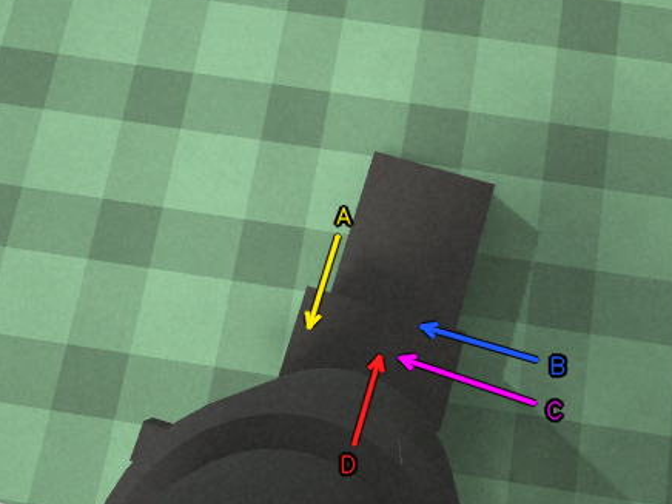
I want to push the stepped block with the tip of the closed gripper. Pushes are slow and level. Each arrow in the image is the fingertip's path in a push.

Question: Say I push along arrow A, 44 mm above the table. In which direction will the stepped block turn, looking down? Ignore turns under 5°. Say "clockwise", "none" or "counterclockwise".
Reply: counterclockwise
